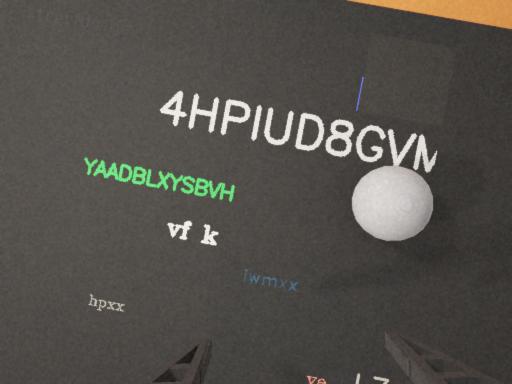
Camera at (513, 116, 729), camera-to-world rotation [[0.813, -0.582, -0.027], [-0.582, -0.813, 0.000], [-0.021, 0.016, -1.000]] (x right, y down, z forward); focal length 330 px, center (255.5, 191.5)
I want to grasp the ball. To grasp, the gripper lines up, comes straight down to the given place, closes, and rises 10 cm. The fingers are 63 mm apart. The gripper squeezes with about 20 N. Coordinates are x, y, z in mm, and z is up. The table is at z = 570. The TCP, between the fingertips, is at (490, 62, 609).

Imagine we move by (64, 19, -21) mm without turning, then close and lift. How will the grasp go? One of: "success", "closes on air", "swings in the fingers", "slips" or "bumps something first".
success

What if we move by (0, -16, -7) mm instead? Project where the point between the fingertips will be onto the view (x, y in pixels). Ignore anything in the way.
(321, 369)

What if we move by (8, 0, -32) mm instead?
(305, 299)

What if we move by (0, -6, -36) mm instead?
(297, 317)

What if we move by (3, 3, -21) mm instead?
(293, 310)

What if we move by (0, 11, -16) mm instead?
(278, 302)

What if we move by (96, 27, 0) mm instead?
(473, 128)
